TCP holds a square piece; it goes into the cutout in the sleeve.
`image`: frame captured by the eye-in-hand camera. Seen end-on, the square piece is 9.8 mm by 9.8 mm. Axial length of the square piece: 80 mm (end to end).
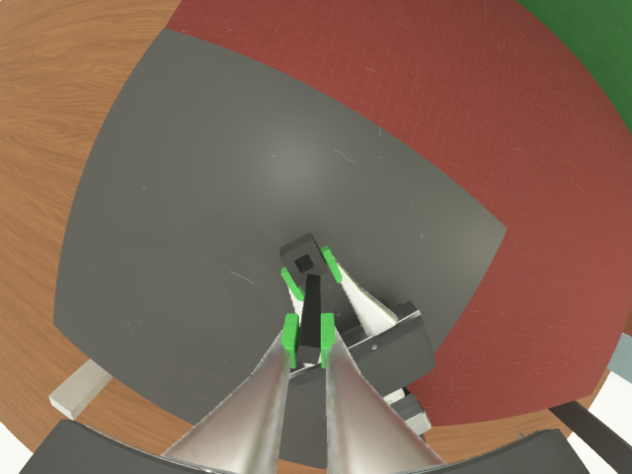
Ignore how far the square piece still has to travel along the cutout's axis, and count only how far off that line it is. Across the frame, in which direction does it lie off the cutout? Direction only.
right
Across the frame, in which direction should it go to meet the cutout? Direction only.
left
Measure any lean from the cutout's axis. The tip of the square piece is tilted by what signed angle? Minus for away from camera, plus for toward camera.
+3°
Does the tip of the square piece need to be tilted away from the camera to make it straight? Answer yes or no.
yes
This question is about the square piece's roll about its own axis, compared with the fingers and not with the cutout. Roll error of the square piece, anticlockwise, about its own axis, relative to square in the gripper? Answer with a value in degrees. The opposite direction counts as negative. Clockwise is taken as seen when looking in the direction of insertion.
-12
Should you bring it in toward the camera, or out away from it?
In toward the camera
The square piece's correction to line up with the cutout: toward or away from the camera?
Toward
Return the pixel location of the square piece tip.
[313, 281]
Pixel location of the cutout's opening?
[304, 264]
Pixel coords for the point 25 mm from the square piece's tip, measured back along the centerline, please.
[312, 297]
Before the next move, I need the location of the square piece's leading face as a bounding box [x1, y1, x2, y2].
[305, 273, 321, 288]
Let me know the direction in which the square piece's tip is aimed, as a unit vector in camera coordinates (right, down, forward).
[0.02, -0.24, 0.97]
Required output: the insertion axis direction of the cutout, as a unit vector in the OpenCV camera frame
[-0.09, -0.18, 0.98]
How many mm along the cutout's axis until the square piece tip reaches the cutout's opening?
Hard to tell at this size: about 0 to 13 mm. A closer look would settle it.
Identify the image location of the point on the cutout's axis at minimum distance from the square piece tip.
[304, 265]
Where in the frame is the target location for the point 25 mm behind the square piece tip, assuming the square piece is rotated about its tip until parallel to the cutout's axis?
[316, 294]
